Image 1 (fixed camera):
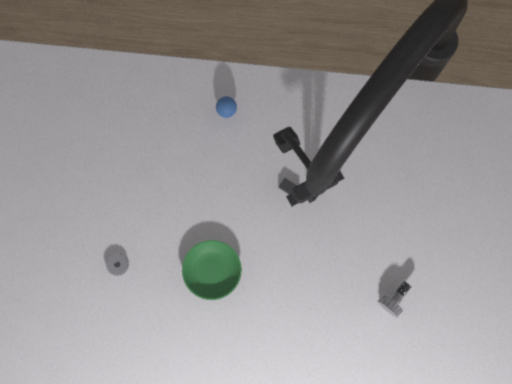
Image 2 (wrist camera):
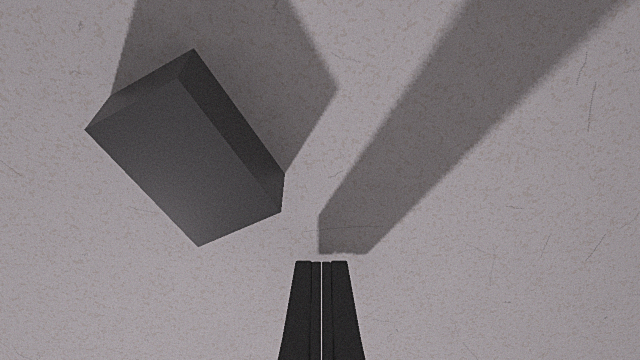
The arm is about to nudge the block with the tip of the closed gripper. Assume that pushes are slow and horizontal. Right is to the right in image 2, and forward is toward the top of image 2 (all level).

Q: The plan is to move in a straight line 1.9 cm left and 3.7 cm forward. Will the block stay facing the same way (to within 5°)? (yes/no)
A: no
